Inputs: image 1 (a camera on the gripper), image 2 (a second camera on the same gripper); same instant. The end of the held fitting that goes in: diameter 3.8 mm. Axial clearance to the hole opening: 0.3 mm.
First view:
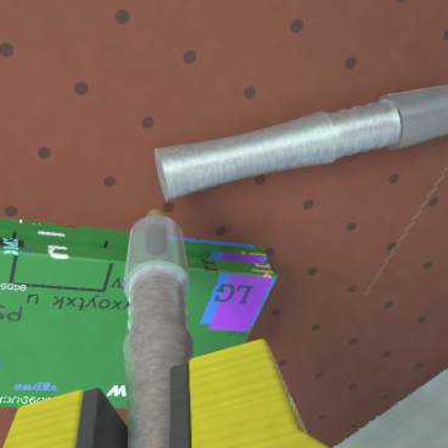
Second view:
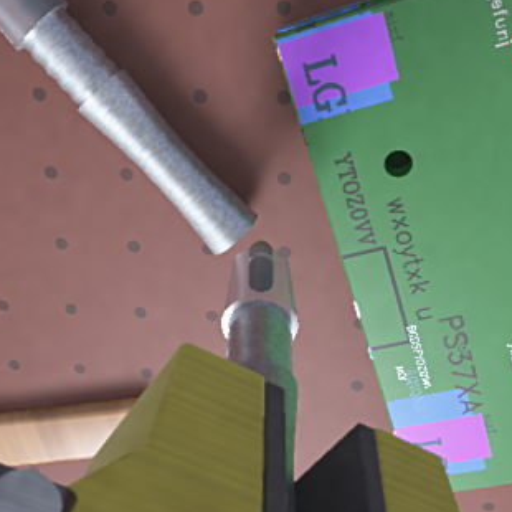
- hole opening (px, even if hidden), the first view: (158, 315)
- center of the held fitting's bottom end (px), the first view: (155, 214)
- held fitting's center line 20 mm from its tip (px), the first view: (157, 287)
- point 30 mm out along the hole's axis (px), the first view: (195, 433)
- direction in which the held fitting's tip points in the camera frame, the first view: [-0.02, -0.63, 0.78]
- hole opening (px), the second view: (398, 163)
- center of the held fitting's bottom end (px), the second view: (261, 246)
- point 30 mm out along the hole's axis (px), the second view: (408, 246)
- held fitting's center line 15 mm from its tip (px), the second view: (260, 304)
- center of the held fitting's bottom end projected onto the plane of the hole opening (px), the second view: (261, 245)
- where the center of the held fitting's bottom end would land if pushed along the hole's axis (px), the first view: (155, 213)
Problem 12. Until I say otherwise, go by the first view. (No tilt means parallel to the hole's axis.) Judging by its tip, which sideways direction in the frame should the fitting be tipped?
Left
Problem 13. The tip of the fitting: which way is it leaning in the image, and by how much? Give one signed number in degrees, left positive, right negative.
-11°
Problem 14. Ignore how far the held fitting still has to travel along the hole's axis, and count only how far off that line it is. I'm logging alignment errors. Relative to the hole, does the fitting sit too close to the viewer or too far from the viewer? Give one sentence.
It sits too close to the viewer.
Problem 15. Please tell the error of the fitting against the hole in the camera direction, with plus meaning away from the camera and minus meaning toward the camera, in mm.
-24.7 mm
